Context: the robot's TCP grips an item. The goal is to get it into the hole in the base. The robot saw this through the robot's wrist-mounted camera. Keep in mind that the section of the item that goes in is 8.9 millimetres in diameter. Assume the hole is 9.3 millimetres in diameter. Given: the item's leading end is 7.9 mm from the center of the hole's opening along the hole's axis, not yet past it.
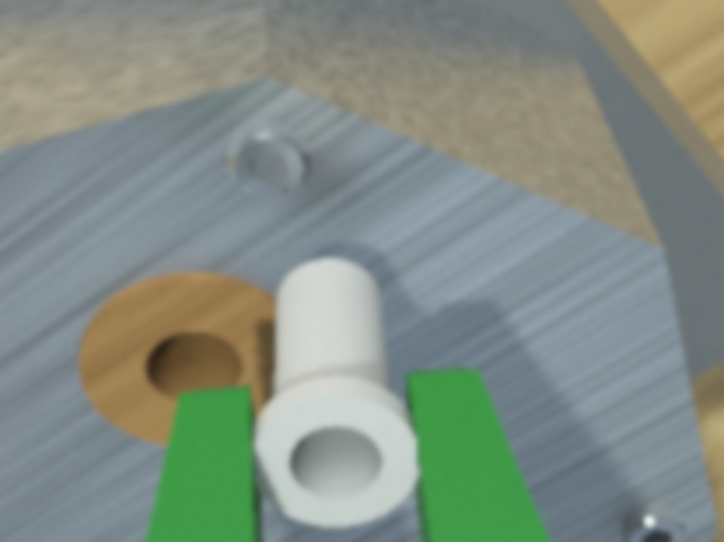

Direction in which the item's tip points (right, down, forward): [0.00, -0.40, 0.91]
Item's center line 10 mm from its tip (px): (332, 379)
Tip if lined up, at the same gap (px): (191, 431)
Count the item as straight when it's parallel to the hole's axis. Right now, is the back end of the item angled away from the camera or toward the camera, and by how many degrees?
Toward the camera, 6 degrees
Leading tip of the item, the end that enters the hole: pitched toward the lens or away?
Away
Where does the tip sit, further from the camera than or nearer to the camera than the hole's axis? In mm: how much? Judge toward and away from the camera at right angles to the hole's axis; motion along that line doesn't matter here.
Nearer, 15 mm
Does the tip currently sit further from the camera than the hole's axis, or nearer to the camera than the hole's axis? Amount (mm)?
Nearer, 15 mm
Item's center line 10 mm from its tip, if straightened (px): (337, 390)
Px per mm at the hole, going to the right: 10.5
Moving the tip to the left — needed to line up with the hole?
Yes
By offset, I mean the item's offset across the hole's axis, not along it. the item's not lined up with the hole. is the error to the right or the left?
to the right
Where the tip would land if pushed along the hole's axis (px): (323, 243)
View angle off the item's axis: 36°
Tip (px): (329, 303)
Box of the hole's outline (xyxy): [145, 331, 242, 403]
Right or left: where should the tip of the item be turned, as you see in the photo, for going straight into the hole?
left
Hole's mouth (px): (193, 368)
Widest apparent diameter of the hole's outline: 97 px
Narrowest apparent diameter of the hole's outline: 71 px
